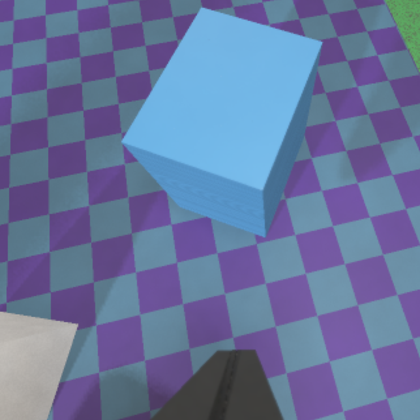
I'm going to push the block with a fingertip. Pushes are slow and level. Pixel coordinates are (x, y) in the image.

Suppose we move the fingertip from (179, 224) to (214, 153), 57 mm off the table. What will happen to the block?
It slides along with almost no turn.

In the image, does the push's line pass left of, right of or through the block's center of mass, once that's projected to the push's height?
Through it

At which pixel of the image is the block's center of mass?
(238, 139)
